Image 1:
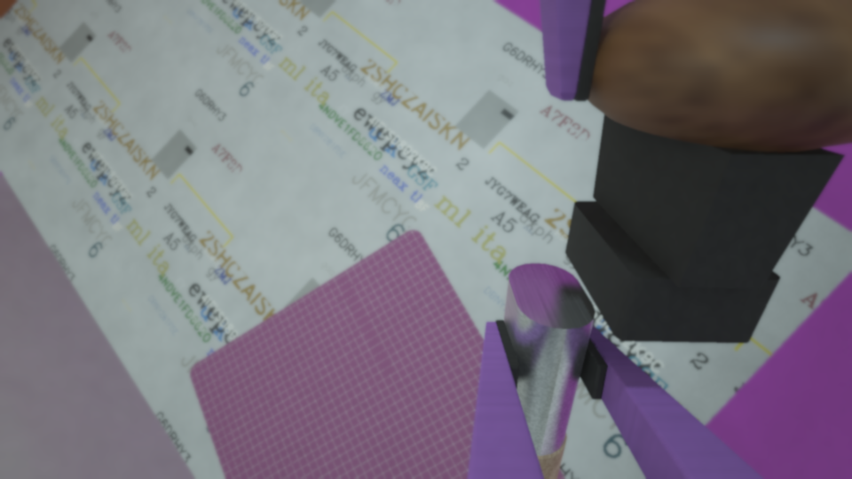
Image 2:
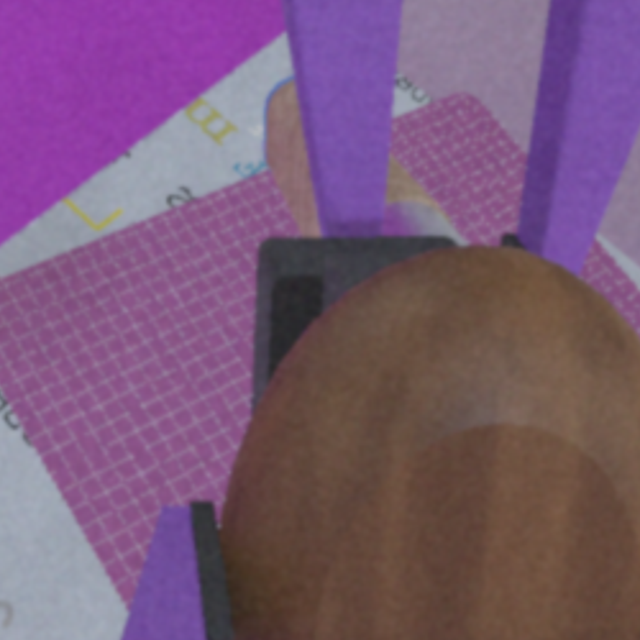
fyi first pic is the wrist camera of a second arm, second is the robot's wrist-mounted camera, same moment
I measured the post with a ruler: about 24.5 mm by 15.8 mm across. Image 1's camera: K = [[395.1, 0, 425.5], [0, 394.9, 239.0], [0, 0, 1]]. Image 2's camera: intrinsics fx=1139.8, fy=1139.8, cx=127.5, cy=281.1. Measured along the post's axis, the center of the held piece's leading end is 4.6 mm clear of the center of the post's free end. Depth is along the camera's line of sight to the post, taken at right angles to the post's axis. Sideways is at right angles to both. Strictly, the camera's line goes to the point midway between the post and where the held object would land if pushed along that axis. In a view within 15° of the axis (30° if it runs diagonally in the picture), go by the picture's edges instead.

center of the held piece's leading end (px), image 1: (641, 289)
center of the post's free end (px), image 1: (549, 291)
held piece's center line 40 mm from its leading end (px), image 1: (707, 72)
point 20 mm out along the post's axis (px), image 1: (563, 206)
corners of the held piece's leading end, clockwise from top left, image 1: (562, 250), (659, 252), (754, 344), (616, 342)
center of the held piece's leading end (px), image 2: (348, 363)
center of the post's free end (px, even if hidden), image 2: (473, 386)
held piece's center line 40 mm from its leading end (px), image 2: (442, 565)
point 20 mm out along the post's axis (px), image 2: (529, 470)
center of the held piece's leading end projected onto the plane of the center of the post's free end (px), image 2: (341, 347)
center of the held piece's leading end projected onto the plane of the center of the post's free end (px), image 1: (635, 308)
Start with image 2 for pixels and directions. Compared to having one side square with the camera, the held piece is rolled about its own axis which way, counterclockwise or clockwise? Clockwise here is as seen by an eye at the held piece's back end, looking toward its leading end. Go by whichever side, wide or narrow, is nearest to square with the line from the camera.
clockwise
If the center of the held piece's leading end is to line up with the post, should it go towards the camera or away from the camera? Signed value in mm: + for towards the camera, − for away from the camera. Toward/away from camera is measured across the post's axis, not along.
-13.0
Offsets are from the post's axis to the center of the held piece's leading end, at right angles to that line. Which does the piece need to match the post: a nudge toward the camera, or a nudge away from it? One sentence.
It needs a nudge away from the camera.
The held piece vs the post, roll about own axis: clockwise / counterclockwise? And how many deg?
clockwise, 1 degree
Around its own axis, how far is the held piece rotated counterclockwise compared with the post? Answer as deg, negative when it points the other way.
-1
